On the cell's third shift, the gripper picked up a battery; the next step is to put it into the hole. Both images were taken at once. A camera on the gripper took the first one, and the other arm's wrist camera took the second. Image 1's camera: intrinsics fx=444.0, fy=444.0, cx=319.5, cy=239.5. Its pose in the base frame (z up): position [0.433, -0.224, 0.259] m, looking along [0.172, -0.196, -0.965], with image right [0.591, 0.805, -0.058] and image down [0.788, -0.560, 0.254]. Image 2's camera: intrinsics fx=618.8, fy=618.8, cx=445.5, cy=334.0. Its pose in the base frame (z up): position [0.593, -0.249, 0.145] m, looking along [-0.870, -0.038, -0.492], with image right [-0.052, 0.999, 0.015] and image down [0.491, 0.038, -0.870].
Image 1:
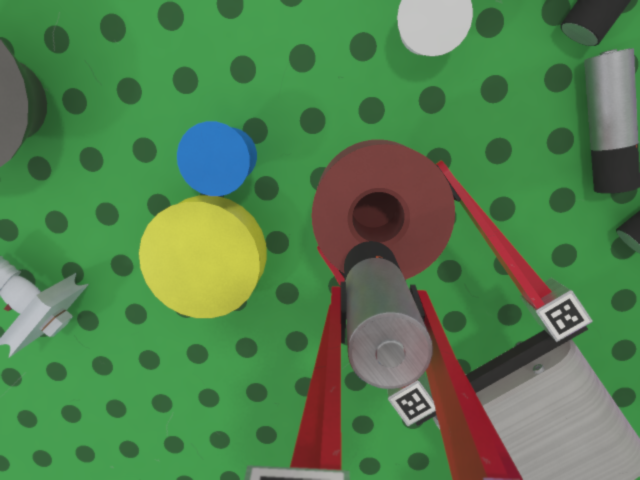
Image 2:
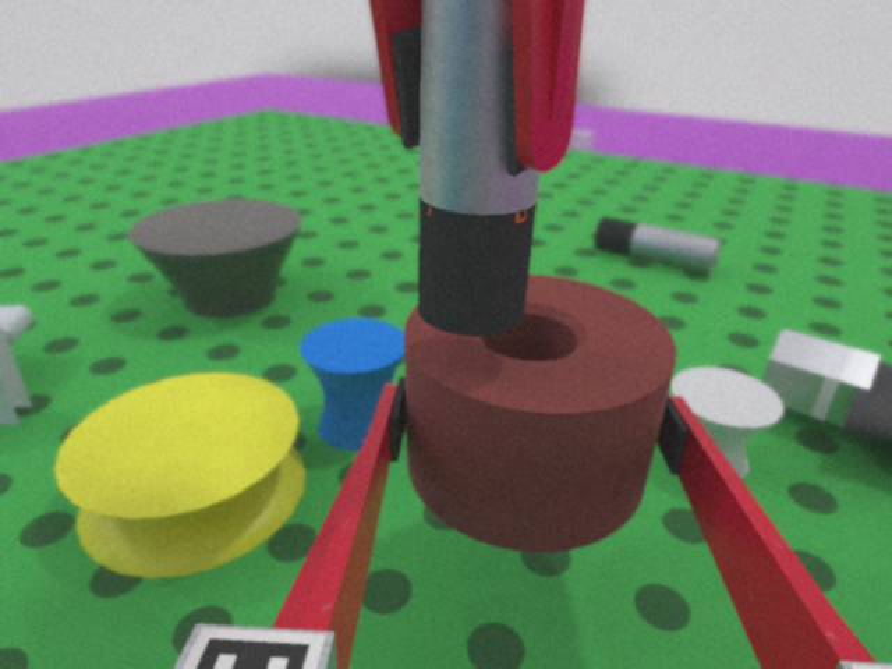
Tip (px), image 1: (370, 266)
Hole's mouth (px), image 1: (378, 218)
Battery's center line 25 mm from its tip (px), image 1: (375, 288)
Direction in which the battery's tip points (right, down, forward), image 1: [0.04, -0.25, 0.97]
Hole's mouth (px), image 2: (529, 329)
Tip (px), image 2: (470, 311)
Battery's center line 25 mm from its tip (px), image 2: (478, 186)
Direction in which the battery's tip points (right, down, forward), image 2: [-0.03, 0.87, 0.50]
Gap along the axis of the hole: 10.3 mm
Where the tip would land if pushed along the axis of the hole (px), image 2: (469, 355)
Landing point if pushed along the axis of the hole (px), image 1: (368, 258)
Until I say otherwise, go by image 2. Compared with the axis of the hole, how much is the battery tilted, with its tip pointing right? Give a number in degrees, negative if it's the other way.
-1
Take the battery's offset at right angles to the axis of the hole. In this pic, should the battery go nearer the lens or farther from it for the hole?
Farther
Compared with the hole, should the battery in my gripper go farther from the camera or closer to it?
It should go farther from the camera.
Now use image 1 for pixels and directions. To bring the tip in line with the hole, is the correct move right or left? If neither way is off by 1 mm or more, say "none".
Right
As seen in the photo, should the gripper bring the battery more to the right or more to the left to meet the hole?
It should bring it more to the right.
